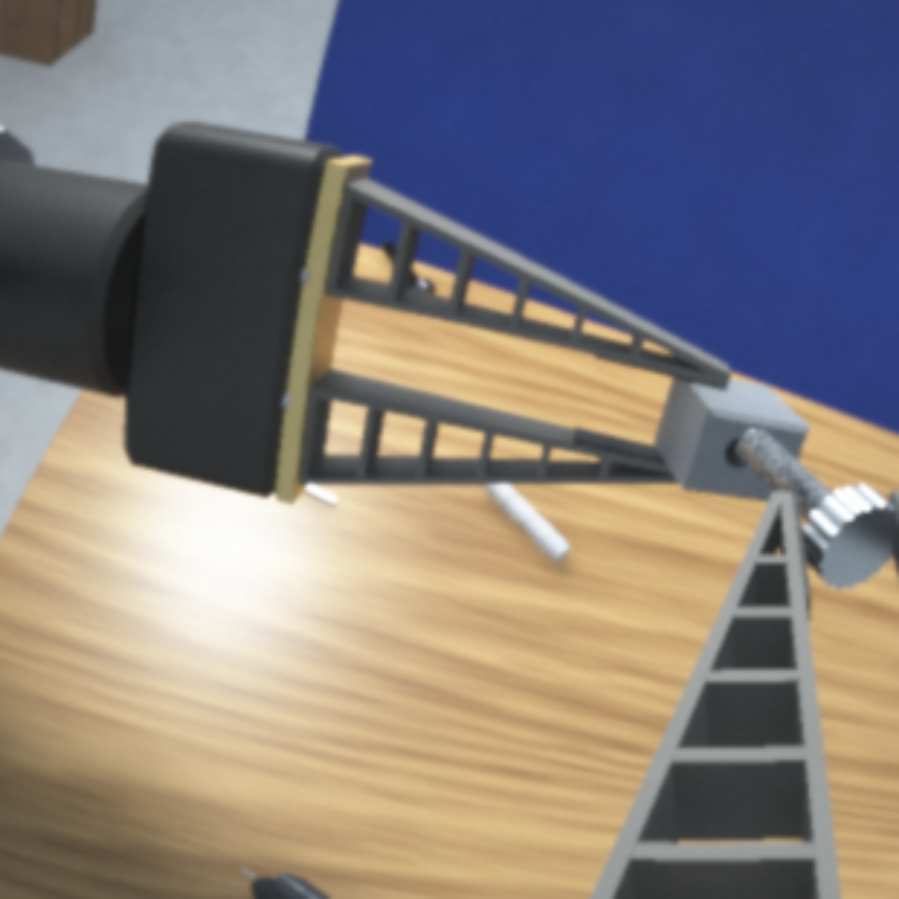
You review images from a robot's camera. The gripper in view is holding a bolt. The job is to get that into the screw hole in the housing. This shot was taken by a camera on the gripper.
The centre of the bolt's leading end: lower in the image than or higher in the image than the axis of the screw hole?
Higher
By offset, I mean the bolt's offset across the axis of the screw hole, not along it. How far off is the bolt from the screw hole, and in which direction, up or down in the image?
16 mm up
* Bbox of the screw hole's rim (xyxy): [724, 436, 756, 468]
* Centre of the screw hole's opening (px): x=740, y=452
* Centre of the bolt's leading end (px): x=752, y=443
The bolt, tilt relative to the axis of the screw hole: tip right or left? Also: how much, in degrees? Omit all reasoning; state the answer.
11° left
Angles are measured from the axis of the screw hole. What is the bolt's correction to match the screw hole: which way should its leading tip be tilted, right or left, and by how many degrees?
Right, 11 degrees
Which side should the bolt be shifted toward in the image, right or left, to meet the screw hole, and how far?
Right, 7 mm
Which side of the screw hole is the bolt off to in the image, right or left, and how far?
Left, 7 mm
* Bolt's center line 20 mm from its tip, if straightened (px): x=787, y=483
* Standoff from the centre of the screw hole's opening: 28 mm
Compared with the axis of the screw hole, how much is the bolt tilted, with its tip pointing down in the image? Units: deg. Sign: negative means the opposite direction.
-8
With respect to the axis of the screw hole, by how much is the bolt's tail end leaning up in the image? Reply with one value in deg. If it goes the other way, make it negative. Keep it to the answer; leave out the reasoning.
-8
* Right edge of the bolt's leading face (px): x=767, y=439
